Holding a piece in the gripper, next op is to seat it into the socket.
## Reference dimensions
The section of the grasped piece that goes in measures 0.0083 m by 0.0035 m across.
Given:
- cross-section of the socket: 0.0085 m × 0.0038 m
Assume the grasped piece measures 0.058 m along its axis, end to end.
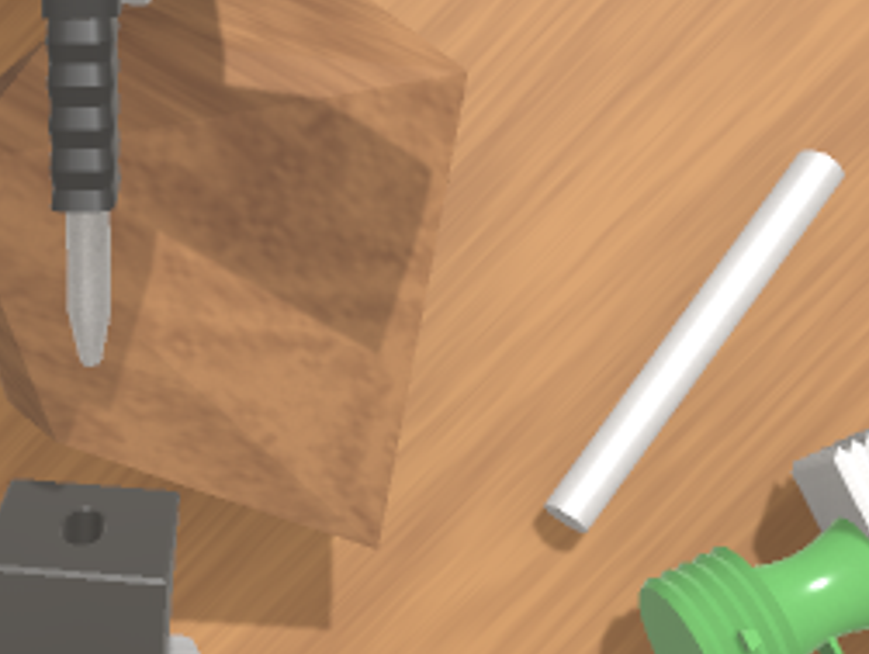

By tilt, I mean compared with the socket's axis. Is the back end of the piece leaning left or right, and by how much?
Left, 4°
